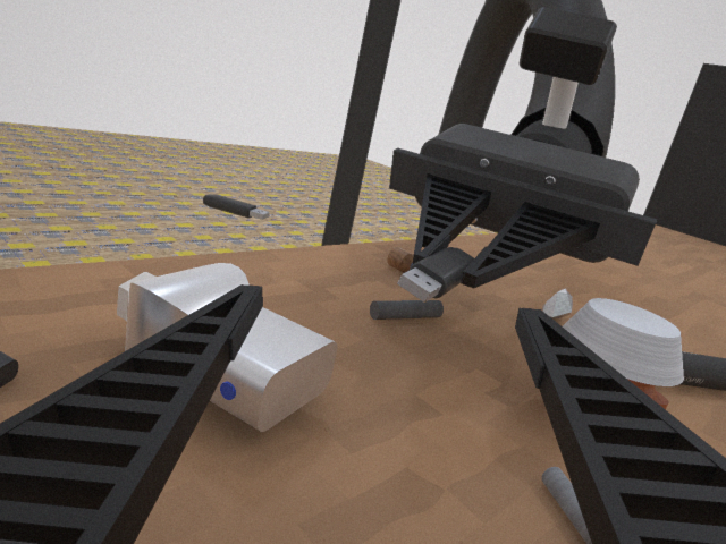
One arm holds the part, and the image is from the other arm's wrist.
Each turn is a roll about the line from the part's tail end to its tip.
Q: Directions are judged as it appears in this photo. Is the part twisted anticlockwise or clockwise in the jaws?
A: clockwise
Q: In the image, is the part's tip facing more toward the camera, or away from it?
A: toward
